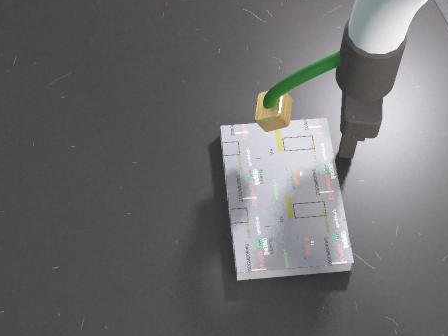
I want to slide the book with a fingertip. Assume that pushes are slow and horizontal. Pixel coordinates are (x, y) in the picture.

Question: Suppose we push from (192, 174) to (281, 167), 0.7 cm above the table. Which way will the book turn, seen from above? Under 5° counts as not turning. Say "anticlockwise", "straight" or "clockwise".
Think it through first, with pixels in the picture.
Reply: In the picture, it goes mostly right.
The center of mass is at (283, 195).
The push's line passes above the center of mass.
Pushing right, above the center of mass, turns it clockwise.
Answer: clockwise
